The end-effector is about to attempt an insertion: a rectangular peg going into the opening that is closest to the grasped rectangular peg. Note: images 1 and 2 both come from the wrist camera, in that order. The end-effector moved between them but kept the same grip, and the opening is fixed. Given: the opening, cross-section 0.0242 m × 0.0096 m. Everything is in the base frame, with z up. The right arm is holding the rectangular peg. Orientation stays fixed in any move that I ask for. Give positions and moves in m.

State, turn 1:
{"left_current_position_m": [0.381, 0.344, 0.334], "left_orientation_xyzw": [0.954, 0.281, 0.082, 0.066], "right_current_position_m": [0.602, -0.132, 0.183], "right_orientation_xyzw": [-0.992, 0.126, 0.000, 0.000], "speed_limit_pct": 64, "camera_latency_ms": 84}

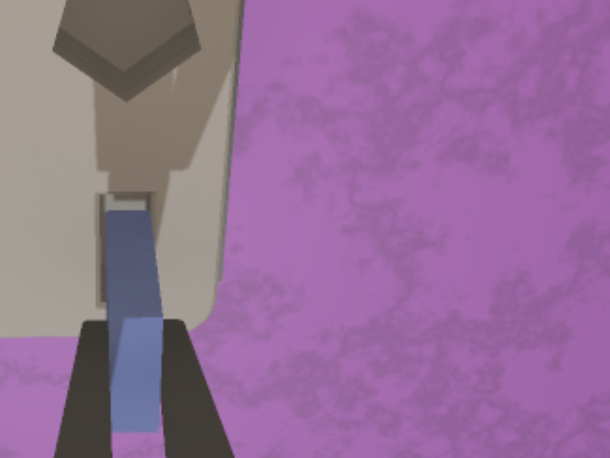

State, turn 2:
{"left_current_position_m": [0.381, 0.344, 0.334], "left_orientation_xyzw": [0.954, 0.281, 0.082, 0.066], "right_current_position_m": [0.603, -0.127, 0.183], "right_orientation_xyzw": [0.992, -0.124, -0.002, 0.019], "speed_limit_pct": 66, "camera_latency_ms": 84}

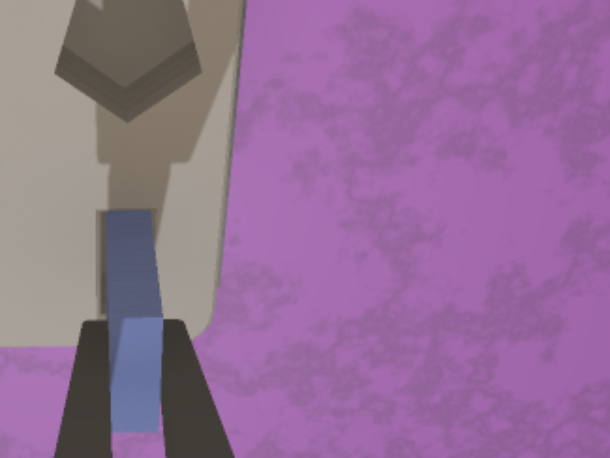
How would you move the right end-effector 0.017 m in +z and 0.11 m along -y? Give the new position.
[0.603, -0.237, 0.200]

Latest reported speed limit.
66%
